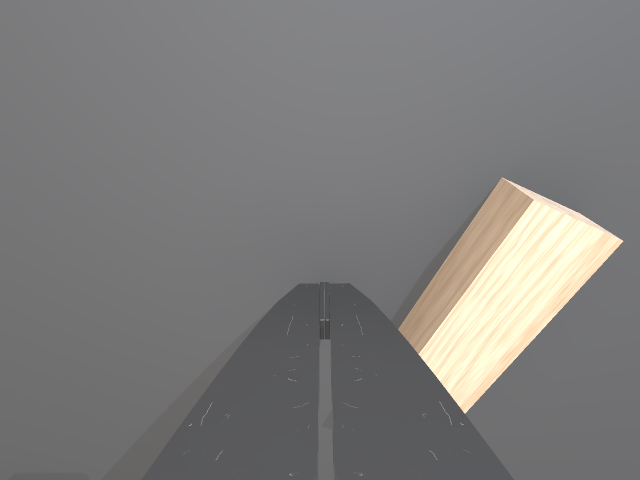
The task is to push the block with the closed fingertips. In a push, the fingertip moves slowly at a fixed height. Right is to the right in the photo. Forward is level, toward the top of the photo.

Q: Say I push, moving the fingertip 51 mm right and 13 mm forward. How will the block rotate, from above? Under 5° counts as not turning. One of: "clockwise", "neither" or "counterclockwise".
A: clockwise

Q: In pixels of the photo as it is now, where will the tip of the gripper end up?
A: (486, 256)

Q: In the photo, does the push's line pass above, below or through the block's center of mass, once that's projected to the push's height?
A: Above it

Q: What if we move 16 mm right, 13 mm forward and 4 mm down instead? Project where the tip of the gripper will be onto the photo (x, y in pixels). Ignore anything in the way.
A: (374, 252)

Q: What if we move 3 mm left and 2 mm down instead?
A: (315, 287)
